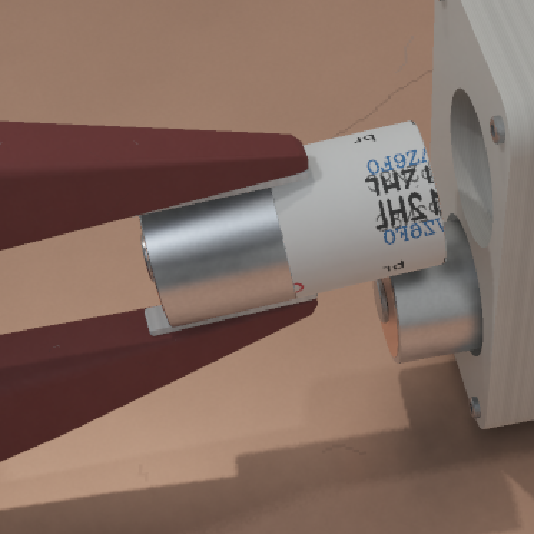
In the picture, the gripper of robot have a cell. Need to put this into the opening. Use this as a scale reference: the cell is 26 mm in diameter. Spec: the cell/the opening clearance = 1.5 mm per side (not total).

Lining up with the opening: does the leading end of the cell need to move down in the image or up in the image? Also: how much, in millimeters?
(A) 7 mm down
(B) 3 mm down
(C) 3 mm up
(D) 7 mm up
C
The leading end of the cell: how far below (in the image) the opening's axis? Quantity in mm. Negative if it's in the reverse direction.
3
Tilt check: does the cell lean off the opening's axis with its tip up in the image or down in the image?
up
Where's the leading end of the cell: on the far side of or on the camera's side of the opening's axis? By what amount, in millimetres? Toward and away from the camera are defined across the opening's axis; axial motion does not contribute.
camera's side, 3 mm
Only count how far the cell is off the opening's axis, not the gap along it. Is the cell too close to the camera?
Yes.
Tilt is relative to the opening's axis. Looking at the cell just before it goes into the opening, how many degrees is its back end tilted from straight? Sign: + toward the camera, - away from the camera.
-4°
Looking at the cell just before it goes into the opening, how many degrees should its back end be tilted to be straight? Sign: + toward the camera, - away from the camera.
+4°
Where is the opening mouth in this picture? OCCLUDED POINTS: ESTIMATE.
[470, 168]
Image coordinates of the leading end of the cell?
[429, 192]
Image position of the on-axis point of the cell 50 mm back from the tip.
[153, 256]
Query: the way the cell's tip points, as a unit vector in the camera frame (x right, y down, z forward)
[0.97, -0.23, 0.04]
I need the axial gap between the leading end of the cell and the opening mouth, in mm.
9 mm
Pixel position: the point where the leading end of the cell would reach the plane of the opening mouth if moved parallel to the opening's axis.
[476, 183]
